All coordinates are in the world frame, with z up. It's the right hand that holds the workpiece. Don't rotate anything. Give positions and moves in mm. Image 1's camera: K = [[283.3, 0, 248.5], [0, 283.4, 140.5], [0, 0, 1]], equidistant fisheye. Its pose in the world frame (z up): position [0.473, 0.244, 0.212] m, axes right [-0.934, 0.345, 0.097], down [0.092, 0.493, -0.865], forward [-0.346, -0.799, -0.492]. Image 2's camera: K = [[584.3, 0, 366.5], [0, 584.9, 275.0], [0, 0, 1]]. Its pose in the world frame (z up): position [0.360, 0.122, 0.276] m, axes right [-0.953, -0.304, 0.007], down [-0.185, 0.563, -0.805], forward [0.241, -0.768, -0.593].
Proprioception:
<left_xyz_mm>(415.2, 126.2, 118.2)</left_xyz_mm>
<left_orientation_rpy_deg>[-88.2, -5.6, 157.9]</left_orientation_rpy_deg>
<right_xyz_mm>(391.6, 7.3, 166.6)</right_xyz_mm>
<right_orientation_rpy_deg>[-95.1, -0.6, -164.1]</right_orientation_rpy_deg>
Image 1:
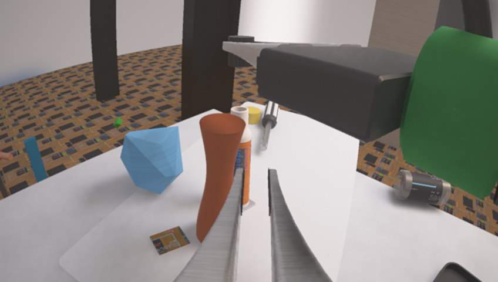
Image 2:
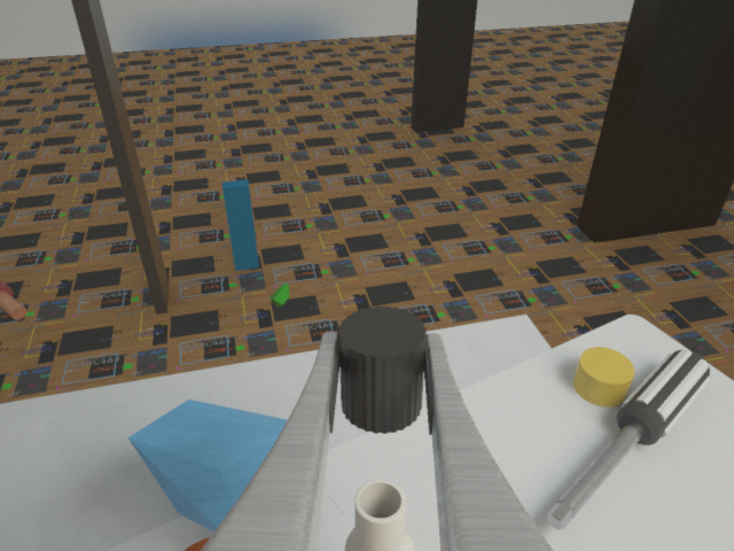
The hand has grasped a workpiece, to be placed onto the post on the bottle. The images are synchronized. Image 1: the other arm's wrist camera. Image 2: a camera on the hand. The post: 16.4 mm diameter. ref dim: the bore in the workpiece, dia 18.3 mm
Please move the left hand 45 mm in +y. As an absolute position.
(415.2, 171.2, 118.2)
